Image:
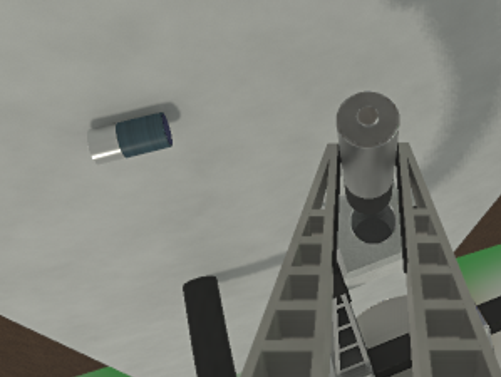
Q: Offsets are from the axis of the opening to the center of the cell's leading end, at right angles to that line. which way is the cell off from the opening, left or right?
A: left

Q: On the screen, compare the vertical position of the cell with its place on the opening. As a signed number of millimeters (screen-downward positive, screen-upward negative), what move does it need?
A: +5 mm

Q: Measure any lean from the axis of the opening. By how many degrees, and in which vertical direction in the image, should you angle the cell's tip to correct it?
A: 4° up
